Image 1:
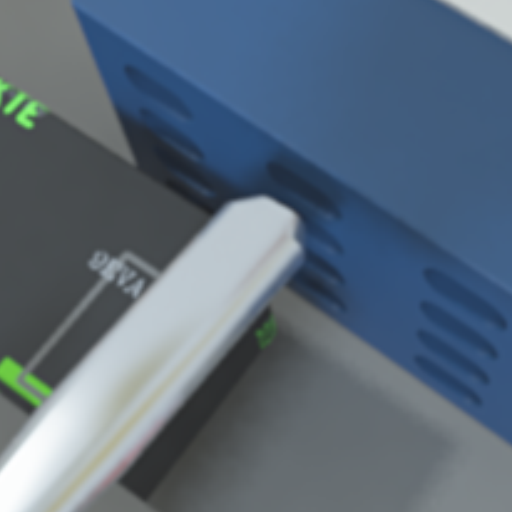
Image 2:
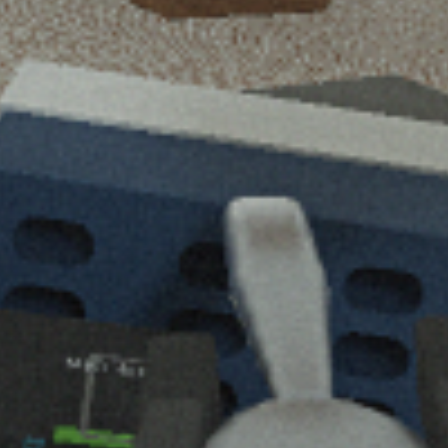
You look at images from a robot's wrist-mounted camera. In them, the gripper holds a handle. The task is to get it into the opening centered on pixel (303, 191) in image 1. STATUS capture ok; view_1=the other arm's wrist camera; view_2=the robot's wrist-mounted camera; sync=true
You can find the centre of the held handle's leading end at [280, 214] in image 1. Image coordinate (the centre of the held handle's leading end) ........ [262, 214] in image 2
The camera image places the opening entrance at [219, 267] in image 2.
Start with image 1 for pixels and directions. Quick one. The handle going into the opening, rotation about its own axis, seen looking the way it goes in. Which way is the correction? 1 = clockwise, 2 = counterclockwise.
1

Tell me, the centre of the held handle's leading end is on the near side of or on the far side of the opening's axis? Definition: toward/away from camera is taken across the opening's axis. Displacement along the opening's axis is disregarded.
Near side

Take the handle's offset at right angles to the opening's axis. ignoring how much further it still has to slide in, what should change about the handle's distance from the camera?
make it farther

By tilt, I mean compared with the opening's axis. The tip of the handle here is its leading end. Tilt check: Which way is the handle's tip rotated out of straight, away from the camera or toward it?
The tip is rotated 6° away from the camera.

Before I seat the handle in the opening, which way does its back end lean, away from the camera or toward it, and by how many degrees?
Toward the camera, by 6 degrees.

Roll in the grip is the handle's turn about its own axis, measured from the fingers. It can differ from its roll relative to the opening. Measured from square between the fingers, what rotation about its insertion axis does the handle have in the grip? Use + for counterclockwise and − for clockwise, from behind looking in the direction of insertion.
-5°
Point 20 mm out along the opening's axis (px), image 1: [226, 281]
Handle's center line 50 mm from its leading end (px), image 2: [282, 306]
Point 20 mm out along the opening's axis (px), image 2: [218, 311]
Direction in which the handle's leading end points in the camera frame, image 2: [-0.06, -0.14, 0.99]
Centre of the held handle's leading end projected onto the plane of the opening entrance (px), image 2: [261, 194]
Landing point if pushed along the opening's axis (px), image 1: [326, 162]
